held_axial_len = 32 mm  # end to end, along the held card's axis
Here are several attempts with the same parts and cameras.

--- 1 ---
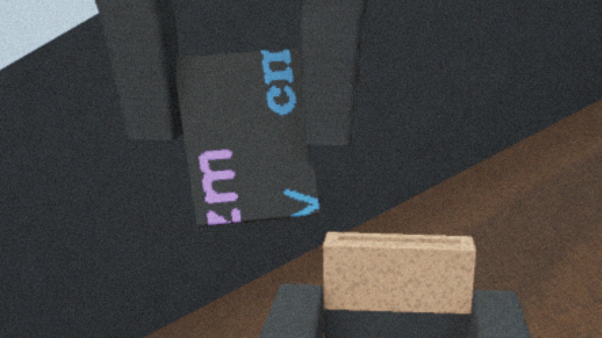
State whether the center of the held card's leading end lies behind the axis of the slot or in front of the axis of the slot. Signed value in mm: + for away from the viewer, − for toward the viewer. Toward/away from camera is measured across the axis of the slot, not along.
3

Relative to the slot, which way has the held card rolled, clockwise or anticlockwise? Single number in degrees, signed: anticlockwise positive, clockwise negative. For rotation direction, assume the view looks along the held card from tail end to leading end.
11

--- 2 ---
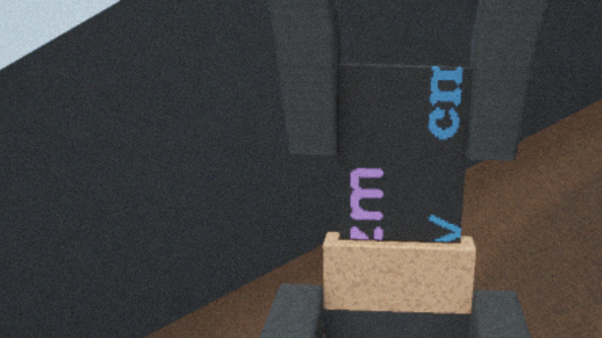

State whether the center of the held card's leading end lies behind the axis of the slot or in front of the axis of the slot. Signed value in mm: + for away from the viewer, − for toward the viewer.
0

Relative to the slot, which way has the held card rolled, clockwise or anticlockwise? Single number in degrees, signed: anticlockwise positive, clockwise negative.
0

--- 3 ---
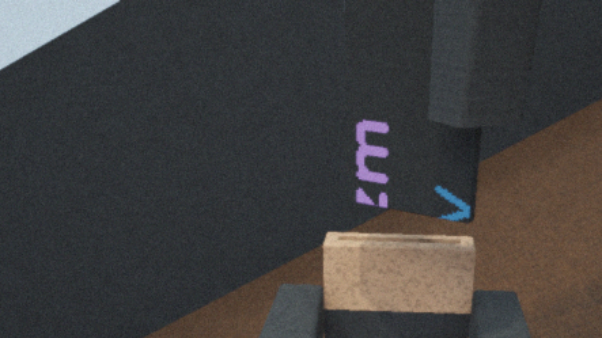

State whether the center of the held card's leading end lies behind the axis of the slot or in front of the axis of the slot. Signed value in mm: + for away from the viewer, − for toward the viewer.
-18

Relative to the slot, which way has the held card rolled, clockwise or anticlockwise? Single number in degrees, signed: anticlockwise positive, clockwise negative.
-30

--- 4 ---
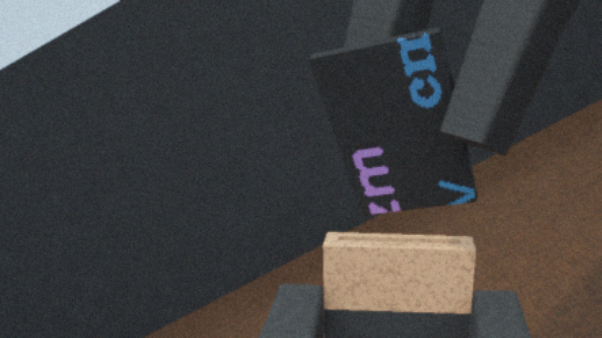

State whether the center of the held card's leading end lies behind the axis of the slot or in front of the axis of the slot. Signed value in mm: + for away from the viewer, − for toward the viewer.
3

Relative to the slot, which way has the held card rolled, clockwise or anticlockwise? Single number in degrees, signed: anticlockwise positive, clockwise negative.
-15

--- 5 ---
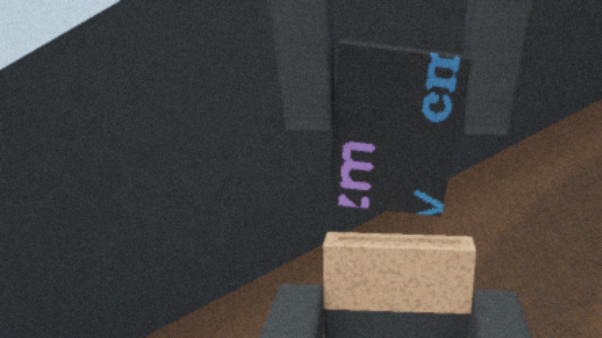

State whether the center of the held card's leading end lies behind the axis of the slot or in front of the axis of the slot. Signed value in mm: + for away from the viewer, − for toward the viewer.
11

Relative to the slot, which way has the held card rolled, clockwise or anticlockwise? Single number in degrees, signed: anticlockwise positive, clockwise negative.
2

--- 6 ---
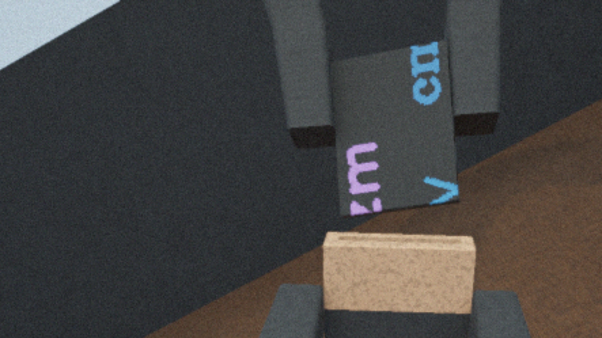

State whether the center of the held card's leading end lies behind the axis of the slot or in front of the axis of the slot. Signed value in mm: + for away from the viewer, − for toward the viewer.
2

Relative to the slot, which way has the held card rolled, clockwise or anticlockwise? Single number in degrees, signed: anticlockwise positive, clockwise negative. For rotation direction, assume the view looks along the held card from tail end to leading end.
-12

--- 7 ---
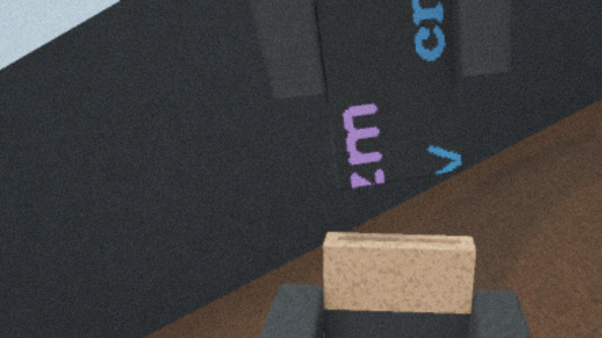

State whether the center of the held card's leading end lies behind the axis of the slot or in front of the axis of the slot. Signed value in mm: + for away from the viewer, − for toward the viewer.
-3

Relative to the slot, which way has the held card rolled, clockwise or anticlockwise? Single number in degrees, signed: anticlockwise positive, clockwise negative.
19

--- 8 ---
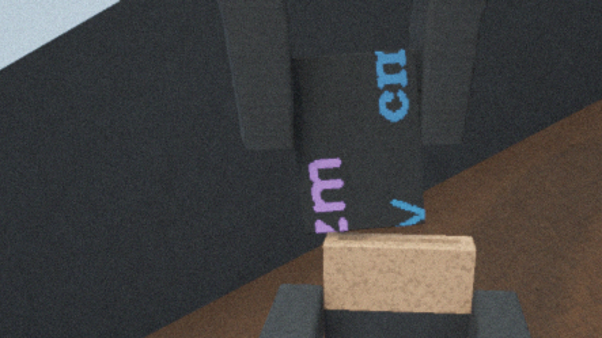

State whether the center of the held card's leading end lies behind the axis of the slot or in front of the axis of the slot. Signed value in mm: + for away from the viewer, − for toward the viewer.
1

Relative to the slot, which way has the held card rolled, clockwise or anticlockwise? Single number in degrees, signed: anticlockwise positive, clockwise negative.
5
